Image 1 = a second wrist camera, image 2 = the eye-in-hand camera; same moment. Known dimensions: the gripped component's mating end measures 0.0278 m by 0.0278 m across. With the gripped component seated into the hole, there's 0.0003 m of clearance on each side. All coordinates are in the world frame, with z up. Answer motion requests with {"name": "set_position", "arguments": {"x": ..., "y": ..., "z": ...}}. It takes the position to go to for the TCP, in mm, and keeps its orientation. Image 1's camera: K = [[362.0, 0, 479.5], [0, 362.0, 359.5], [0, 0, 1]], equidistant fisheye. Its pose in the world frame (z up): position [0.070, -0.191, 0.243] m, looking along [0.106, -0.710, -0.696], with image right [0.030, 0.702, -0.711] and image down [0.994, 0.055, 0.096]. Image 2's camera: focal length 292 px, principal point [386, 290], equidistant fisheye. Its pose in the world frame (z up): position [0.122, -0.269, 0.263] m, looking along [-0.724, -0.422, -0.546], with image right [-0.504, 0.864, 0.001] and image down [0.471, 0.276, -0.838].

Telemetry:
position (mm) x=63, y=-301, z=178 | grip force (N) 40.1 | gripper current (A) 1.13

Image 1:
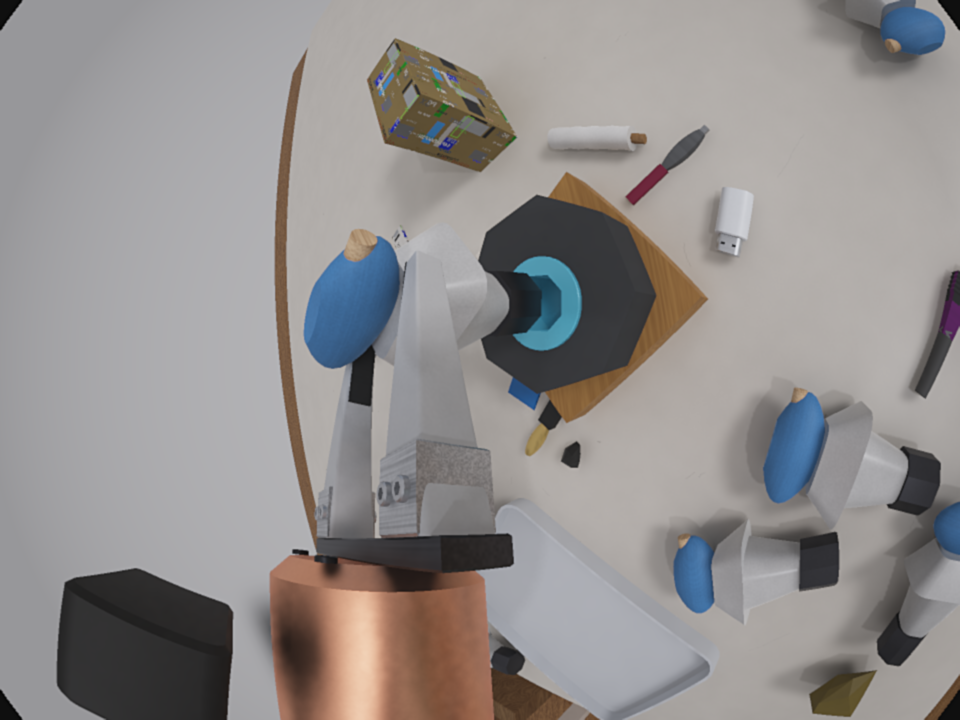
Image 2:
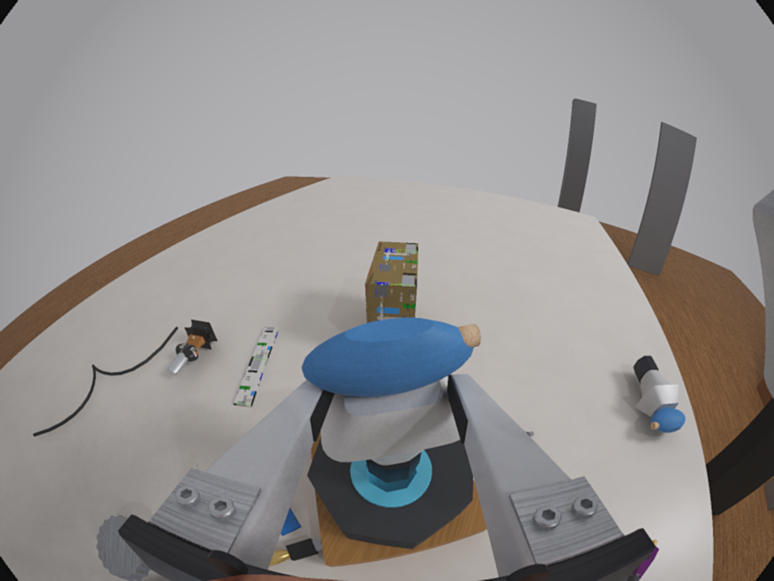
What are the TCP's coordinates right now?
x=63, y=-301, z=178

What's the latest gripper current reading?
1.13 A

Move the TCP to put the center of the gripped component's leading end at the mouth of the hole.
{"name": "set_position", "arguments": {"x": 63, "y": -301, "z": 162}}
